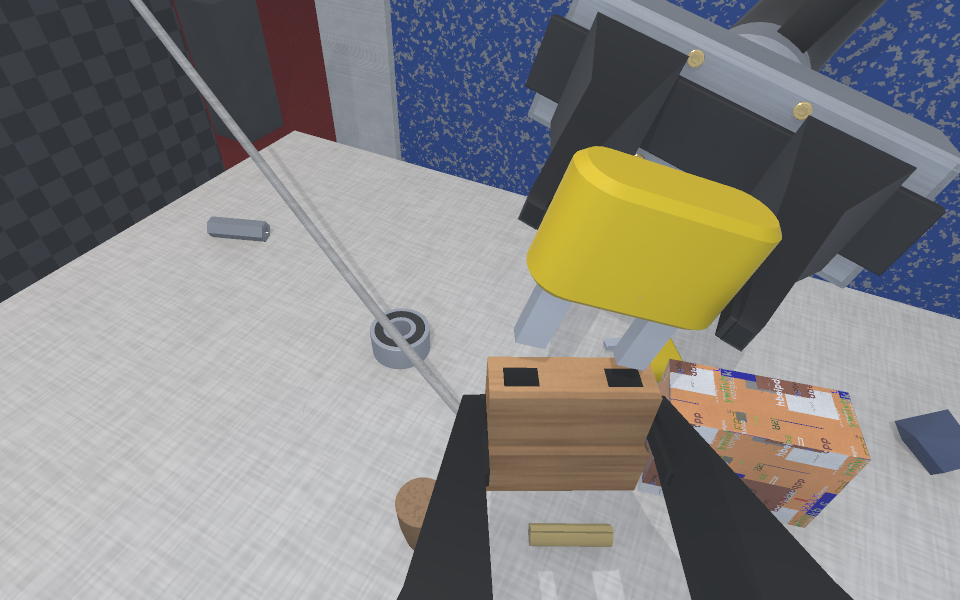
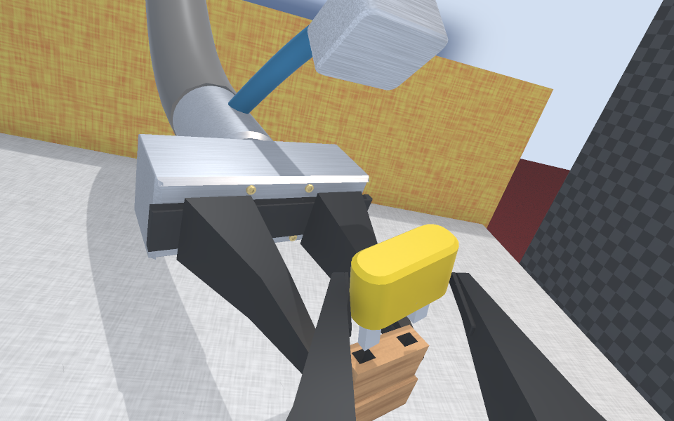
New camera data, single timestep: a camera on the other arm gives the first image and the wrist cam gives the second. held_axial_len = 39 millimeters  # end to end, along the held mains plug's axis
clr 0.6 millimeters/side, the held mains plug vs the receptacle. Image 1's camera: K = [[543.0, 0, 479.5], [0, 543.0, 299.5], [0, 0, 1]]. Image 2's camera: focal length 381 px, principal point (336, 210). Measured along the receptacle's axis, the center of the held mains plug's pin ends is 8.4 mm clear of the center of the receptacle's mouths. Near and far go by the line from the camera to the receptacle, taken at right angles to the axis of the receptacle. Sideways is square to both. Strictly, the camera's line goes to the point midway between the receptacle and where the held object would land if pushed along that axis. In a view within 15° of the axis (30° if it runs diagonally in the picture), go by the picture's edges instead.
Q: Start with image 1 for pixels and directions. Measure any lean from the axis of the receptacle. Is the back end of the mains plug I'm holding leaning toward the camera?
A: No.
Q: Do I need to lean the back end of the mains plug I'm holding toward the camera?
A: Yes.
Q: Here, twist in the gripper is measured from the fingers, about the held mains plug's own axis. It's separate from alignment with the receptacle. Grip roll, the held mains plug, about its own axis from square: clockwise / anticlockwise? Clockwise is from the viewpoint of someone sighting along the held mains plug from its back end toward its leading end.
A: Anticlockwise
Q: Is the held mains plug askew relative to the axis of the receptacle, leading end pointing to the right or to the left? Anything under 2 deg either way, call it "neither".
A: Left
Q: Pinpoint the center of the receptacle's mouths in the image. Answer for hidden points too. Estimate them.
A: (572, 377)
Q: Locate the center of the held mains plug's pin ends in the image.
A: (578, 351)
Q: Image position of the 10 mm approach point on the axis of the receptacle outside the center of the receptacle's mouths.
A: (580, 344)
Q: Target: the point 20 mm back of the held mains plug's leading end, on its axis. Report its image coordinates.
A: (626, 277)
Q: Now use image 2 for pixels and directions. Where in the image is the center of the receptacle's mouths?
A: (386, 347)
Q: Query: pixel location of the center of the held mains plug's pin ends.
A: (393, 329)
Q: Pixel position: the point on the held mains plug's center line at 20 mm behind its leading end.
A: (399, 291)
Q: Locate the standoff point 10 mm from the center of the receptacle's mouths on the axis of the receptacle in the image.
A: (395, 327)
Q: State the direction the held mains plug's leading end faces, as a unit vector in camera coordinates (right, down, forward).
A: [-0.03, 0.81, 0.58]
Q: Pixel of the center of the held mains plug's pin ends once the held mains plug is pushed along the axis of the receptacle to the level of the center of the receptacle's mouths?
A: (385, 346)
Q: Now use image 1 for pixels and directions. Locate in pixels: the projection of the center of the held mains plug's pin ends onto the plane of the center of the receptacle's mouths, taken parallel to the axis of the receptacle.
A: (572, 378)
